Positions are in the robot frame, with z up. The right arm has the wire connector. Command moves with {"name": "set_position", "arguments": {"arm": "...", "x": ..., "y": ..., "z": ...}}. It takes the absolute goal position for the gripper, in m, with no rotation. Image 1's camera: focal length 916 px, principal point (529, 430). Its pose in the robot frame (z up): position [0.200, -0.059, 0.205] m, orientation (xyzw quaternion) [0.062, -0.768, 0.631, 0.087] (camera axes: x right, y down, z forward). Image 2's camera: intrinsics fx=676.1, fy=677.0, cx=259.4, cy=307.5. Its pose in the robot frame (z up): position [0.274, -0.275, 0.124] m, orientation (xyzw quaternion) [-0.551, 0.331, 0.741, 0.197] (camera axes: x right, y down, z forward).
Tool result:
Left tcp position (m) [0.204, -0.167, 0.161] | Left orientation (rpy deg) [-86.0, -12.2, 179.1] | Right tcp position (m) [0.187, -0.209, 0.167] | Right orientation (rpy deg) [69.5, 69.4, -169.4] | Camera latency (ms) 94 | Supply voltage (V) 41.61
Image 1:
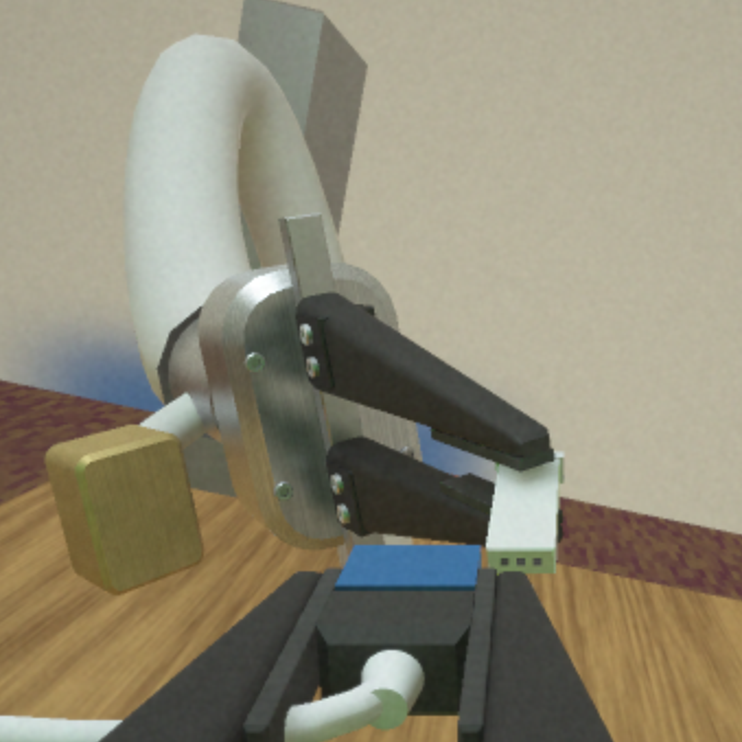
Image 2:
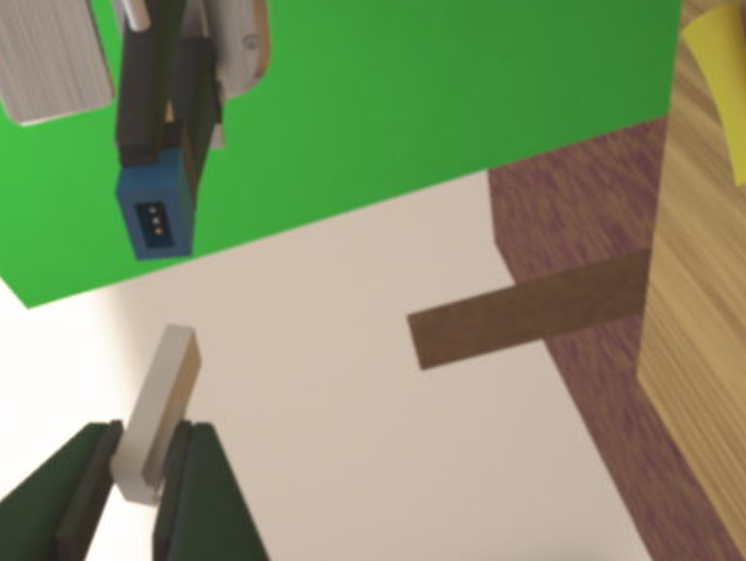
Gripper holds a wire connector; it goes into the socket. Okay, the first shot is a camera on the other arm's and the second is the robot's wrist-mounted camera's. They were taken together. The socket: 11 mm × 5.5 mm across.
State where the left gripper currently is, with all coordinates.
[0.204, -0.167, 0.161]

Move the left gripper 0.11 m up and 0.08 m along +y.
{"name": "set_position", "arguments": {"arm": "left", "x": 0.204, "y": -0.087, "z": 0.271}}

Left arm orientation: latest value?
[-86.0, -12.2, 179.1]

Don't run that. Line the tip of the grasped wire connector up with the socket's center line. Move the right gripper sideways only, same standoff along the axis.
{"name": "set_position", "arguments": {"arm": "right", "x": 0.201, "y": -0.209, "z": 0.169}}
